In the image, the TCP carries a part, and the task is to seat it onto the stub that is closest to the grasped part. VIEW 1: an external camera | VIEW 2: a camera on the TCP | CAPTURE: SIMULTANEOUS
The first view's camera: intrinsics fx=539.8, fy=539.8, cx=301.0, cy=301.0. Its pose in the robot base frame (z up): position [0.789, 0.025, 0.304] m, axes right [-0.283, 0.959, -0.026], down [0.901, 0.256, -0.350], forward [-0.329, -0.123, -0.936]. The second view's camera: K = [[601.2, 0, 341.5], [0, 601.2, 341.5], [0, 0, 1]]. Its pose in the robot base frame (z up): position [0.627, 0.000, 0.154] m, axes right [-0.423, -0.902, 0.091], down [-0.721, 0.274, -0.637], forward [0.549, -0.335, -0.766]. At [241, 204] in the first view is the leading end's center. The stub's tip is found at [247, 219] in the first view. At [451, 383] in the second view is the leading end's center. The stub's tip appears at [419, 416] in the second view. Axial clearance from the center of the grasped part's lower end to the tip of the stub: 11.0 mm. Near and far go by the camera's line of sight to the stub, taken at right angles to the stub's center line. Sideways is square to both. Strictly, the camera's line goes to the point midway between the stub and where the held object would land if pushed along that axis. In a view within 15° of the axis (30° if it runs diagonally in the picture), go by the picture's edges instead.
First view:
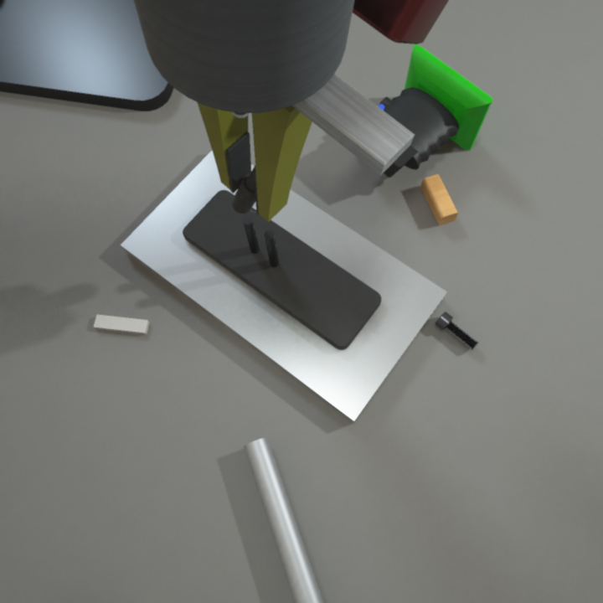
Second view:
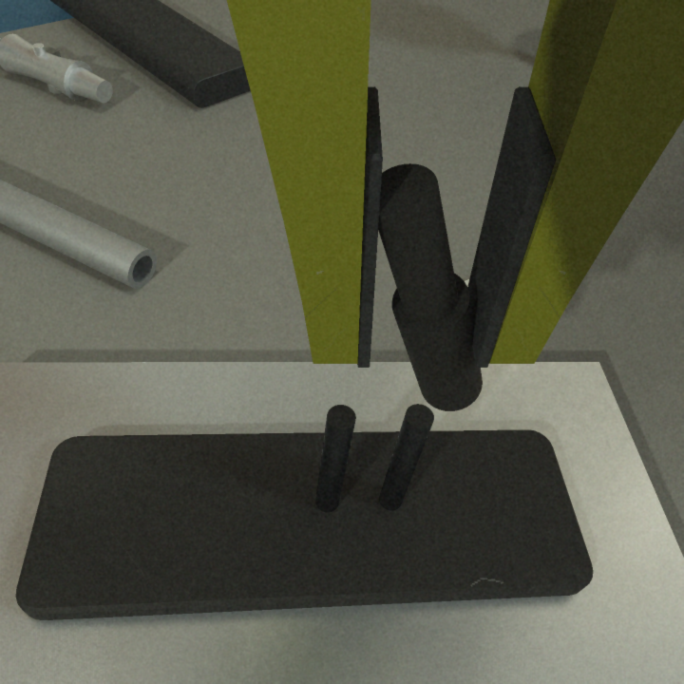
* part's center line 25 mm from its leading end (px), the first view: [254, 182]
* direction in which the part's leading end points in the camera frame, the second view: [0.26, 0.50, 0.83]
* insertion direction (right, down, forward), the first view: [0.03, 0.35, 0.94]
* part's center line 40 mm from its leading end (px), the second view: [410, 220]
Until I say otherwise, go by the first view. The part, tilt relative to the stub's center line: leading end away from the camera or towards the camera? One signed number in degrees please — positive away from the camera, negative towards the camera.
12
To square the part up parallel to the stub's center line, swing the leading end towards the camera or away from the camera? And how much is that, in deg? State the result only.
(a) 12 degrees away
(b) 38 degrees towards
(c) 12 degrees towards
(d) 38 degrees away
c
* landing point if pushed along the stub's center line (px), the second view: [436, 420]
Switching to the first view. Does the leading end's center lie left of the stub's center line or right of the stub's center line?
left
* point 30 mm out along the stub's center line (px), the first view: [239, 187]
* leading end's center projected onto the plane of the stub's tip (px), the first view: [244, 215]
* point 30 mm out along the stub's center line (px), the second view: [461, 299]
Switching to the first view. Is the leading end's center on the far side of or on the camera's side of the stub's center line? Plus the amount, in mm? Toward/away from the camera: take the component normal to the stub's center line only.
far side, 3 mm
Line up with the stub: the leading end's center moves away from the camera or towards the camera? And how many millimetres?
towards, 3 mm
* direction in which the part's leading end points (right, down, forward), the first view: [-0.33, 0.21, 0.92]
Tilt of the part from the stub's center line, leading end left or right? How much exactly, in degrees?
left, 18 degrees
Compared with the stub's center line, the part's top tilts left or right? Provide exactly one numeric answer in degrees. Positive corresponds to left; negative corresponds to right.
-18
